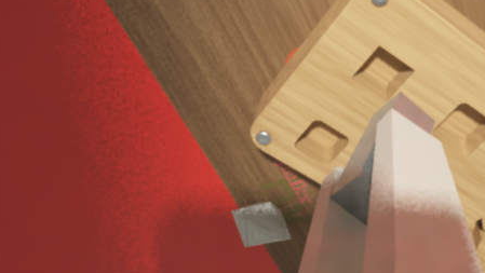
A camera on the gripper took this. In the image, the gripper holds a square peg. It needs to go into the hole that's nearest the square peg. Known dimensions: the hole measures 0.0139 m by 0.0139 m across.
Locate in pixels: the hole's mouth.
(383, 74)

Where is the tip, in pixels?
(403, 118)

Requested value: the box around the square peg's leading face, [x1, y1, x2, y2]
[372, 91, 435, 143]

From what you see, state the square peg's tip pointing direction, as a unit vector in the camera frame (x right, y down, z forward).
[0.31, -0.60, 0.74]

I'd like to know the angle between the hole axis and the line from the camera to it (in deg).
29°

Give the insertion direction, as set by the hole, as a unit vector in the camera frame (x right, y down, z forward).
[0.00, -0.55, 0.84]

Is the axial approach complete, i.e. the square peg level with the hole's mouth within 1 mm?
No

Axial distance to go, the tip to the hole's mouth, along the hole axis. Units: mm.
26.6 mm

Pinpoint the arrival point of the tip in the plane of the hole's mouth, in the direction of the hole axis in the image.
(400, 69)

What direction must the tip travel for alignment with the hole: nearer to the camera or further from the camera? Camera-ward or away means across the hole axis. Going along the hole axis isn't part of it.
Further

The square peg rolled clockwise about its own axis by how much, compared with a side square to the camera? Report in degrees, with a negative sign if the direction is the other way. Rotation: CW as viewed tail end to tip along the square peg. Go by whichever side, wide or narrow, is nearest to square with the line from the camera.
20

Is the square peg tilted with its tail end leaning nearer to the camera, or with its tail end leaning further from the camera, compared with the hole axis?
Further

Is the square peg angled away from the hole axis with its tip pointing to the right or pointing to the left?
Right

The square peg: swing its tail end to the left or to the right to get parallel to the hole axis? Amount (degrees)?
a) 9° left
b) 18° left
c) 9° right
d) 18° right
d

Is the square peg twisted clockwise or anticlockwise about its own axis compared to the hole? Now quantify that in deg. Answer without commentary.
Clockwise, 1°

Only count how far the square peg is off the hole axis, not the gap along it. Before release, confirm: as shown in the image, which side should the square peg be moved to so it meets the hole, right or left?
Left

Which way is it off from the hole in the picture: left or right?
Right
